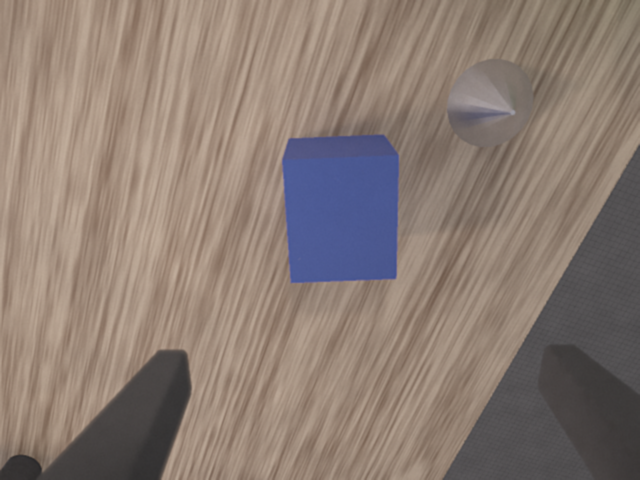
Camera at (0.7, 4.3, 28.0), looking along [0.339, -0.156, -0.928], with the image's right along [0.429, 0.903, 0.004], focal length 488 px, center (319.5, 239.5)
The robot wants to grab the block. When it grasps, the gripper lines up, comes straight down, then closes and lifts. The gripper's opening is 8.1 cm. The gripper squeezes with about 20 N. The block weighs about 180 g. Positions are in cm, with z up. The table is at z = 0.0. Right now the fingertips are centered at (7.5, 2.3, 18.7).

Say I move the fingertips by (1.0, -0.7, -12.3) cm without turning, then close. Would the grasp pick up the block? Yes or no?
No

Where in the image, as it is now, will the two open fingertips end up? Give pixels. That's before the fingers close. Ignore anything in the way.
(251, 229) and (422, 227)

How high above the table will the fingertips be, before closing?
6.3 cm

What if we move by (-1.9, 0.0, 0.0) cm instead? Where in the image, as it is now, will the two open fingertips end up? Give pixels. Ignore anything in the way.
(144, 306) and (516, 301)

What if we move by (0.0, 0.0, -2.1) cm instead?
(208, 323) and (508, 319)
